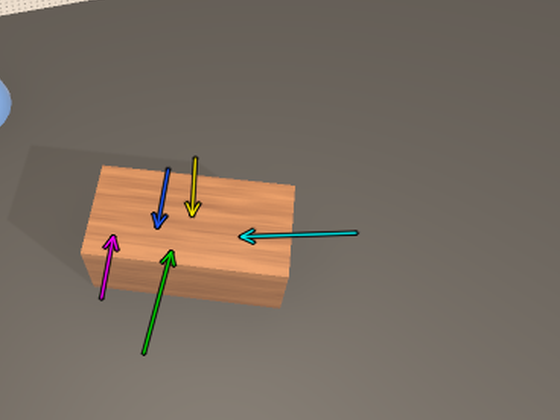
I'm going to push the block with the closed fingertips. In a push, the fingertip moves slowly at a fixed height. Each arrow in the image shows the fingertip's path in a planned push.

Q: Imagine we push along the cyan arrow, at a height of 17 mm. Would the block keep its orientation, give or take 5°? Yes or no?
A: Yes
